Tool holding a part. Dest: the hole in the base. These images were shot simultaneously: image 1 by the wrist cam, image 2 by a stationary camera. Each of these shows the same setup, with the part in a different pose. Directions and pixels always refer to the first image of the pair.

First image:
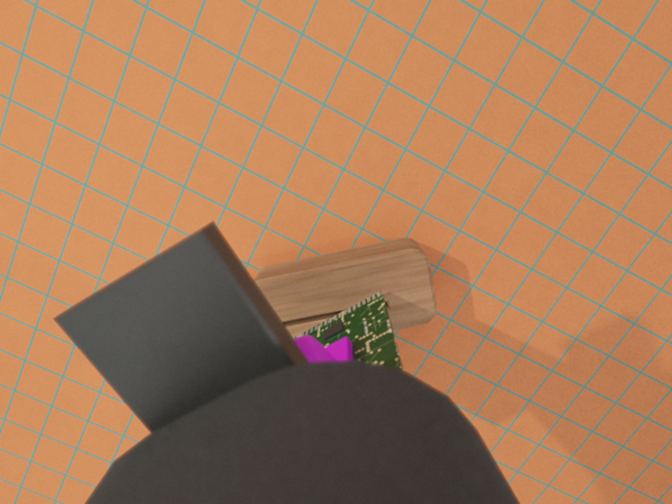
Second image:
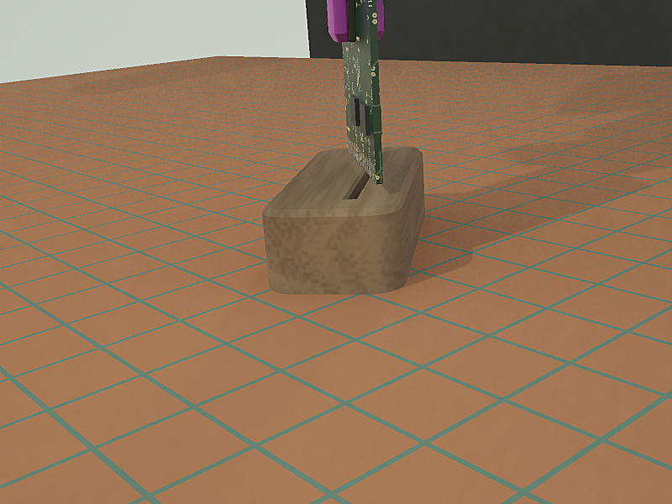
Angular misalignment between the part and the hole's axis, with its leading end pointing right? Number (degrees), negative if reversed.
-1
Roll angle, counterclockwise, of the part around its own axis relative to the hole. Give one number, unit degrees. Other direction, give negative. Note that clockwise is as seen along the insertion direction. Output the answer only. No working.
18
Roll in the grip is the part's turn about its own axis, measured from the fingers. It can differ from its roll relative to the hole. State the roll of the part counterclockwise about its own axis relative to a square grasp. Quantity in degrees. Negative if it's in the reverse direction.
0
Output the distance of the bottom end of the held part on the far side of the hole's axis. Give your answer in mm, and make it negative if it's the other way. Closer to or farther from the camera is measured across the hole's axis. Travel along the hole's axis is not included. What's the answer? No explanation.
0.0
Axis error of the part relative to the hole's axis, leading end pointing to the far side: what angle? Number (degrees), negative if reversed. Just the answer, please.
-1
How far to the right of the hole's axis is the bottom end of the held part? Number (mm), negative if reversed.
0.0
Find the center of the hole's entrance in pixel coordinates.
[333, 315]
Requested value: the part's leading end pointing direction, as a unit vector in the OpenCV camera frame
[0.00, -0.28, 0.96]
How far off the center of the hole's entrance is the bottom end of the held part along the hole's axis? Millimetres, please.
2.7 mm

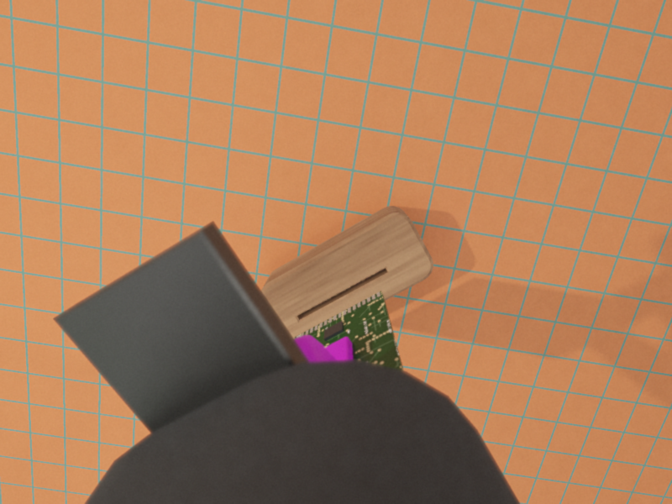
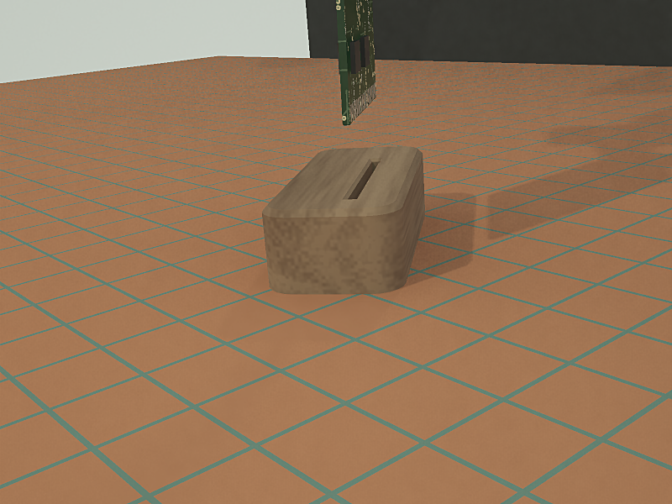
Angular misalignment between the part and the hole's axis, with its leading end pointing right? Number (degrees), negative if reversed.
-1
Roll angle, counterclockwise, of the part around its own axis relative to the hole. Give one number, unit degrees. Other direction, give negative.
0
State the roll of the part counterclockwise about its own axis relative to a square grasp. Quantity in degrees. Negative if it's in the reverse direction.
0
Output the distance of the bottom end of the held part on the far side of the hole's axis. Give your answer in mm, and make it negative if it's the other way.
2.9
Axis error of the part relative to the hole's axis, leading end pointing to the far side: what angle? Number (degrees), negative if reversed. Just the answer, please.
-1
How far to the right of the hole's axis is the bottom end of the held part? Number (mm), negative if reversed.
-3.0
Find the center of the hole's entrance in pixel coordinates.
[341, 295]
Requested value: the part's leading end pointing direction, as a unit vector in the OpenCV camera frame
[0.00, -0.28, 0.96]
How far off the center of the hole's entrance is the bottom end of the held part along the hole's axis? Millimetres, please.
16.6 mm

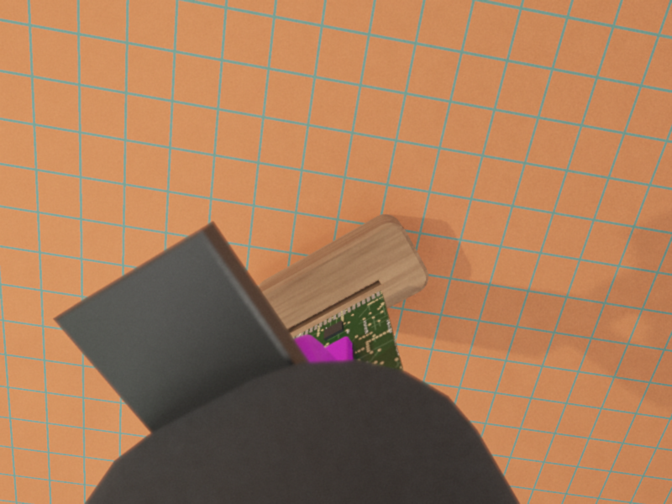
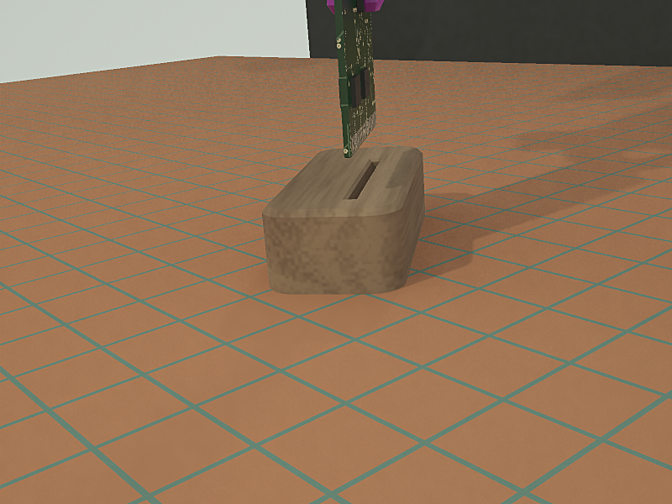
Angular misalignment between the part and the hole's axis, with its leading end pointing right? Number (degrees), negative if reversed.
0
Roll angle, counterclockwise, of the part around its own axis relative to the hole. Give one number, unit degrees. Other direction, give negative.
0
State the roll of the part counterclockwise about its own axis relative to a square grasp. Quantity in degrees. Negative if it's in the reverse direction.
0
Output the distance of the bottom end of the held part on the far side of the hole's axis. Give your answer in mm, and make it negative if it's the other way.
0.0
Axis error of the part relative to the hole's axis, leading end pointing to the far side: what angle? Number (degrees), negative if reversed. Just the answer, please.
0
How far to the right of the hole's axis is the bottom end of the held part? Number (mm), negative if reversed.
0.0
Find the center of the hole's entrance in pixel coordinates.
[333, 308]
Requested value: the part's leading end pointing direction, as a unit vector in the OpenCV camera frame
[0.00, -0.29, 0.96]
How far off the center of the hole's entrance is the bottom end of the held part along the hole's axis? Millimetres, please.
8.9 mm

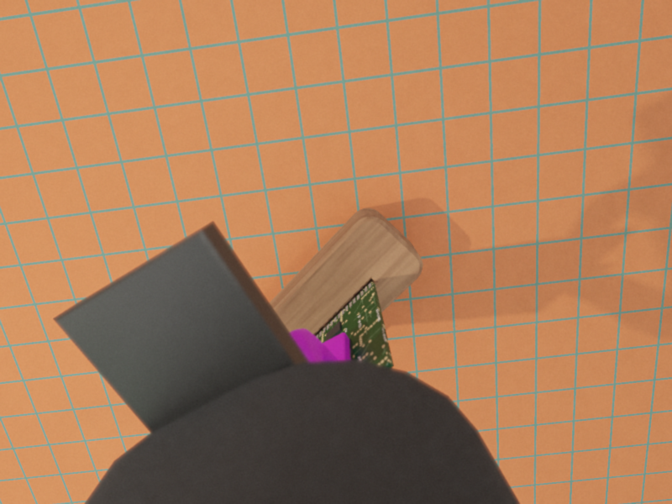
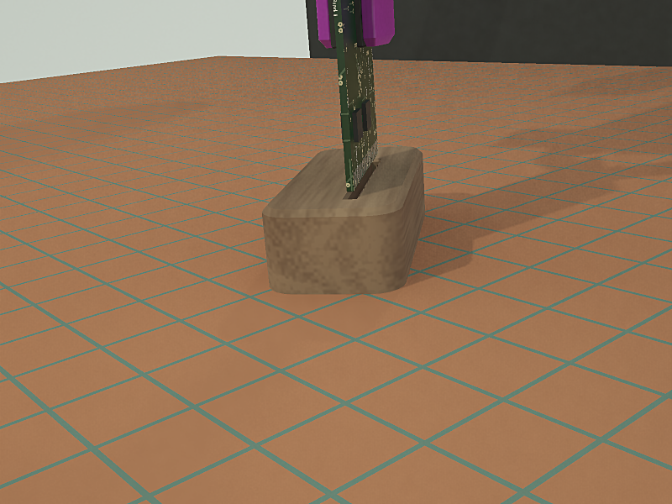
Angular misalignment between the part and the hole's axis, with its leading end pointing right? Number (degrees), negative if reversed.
0
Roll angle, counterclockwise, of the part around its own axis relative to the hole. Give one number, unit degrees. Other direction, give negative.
0
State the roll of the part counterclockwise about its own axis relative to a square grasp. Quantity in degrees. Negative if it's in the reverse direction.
17
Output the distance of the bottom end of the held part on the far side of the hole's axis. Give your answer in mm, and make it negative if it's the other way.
0.0
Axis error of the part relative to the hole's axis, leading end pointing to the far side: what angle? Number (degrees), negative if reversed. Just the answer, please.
0
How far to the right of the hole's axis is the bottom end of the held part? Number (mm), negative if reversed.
0.0
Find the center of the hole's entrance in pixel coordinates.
[334, 319]
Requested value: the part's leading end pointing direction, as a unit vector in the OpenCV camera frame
[0.00, -0.28, 0.96]
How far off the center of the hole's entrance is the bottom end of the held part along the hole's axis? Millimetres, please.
1.4 mm

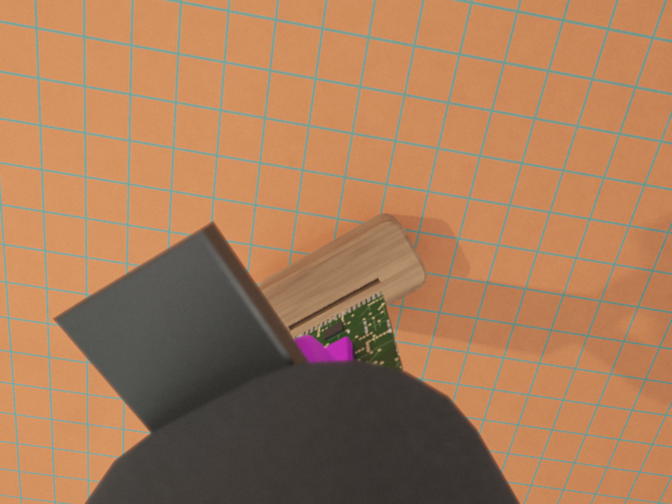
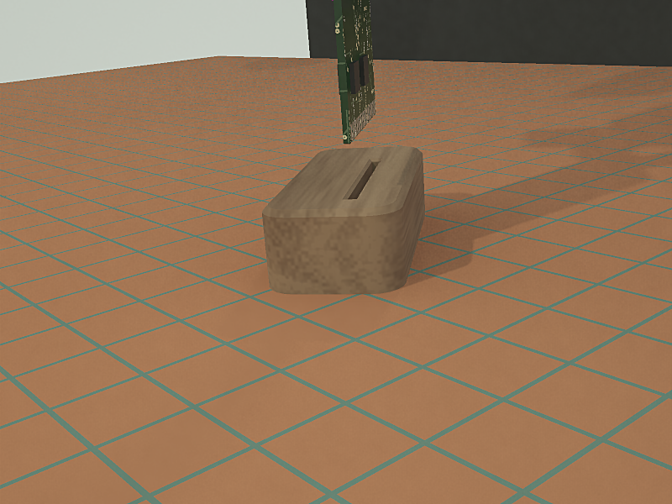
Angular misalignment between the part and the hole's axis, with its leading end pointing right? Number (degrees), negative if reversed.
0
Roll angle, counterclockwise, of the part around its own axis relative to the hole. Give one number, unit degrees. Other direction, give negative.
0
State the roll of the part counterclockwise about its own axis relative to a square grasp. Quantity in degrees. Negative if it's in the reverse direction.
0
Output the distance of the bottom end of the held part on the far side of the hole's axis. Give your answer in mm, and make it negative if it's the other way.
0.0
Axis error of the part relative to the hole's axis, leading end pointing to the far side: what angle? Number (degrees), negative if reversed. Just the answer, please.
0
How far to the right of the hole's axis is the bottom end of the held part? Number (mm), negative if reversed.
0.0
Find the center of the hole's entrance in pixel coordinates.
[333, 305]
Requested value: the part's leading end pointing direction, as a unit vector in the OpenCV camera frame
[0.00, -0.28, 0.96]
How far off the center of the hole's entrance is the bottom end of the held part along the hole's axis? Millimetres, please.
11.9 mm
